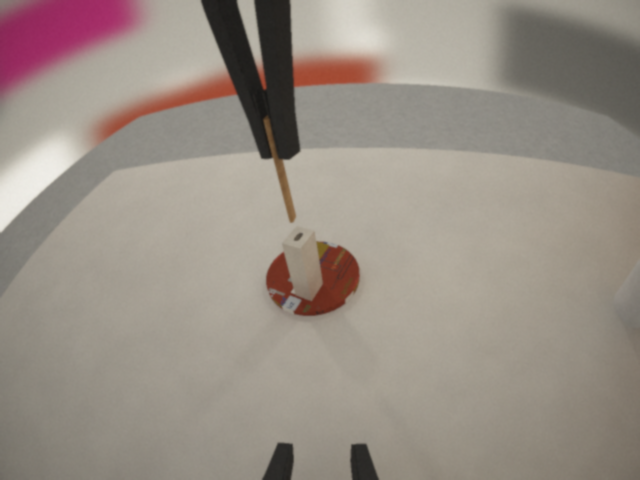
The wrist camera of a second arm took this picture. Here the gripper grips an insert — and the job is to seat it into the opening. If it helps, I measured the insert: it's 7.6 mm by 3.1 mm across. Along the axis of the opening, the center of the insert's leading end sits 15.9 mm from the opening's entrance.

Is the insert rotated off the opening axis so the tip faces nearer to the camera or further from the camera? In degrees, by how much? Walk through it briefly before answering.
If it were straight, the insert would be seen about 54° from end-on
It's seen about 52° from end-on
Its tail end leans 54 - 52 = 2° nearer to the camera, so its tip points further from the camera
Final answer: further, 2 deg
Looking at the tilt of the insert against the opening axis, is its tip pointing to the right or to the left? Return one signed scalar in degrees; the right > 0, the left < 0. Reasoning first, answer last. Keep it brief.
Tip at x=292, y=218
50 mm back along its center line: x=275, y=146
If it were straight, that would be at x=278, y=144
The difference has a component of 3.5 px to the left
At about 1.91 px/mm, that's 3.5 / 1.91 = 1.8 mm
Its tail end leans asin(1.8 / 50) = 2° that way, so its tip points to the right
Final answer: 2
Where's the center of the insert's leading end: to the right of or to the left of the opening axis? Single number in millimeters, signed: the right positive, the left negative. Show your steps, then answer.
Tip at x=292, y=218, opening at x=298, y=236
Gap along the axis ≈ 15.9 mm
Pushed straight in, it lands at x=296, y=238
Its miss has a component of 1.7 px to the left
Scale that way ≈ 1.53 px/mm
Offset = 1.7 / 1.53 = 1.1 mm
Final answer: -1.1
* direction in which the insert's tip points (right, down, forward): [0.12, 0.70, 0.70]
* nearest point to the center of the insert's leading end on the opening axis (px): x=294, y=217
